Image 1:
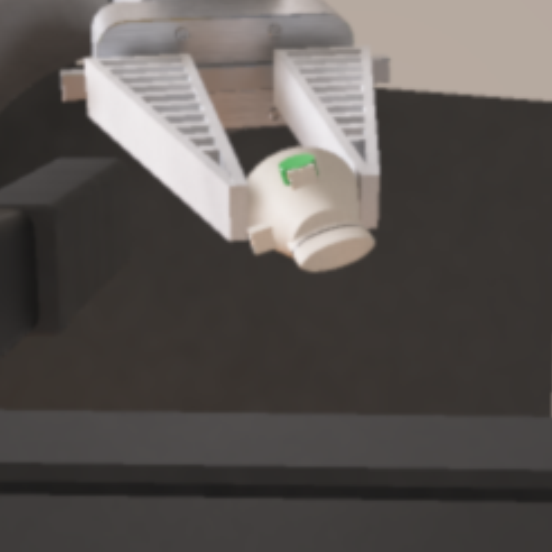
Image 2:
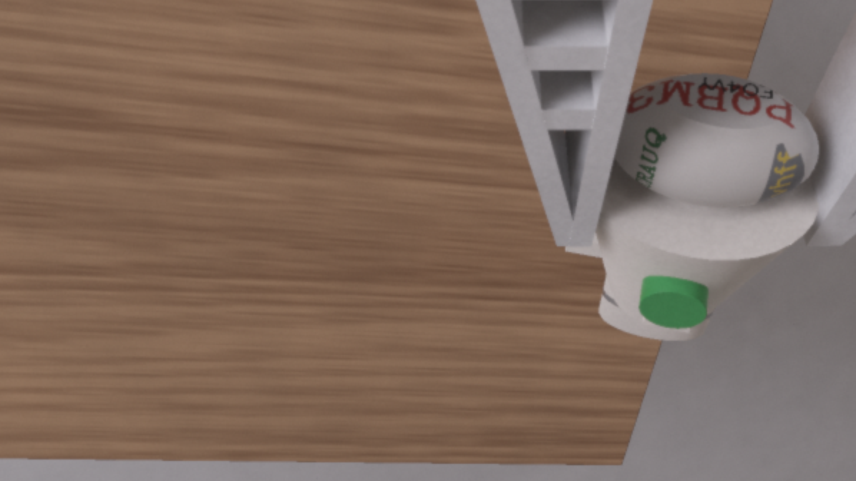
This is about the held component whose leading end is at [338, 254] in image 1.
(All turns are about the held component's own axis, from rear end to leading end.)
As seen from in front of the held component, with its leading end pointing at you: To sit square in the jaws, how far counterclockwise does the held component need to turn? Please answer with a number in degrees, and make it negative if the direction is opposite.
-13.6
